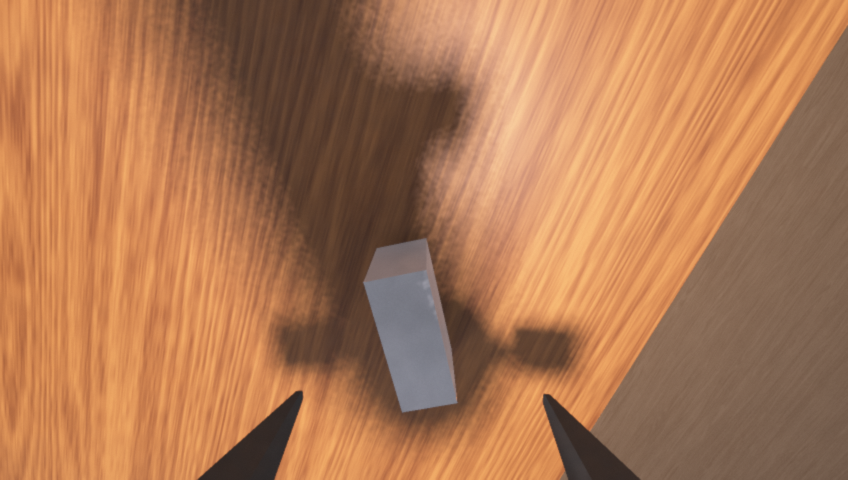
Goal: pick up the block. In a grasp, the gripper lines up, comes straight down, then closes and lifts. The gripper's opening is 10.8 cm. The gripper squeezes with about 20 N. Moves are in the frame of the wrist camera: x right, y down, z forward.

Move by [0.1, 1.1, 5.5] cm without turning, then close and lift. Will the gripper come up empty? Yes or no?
No
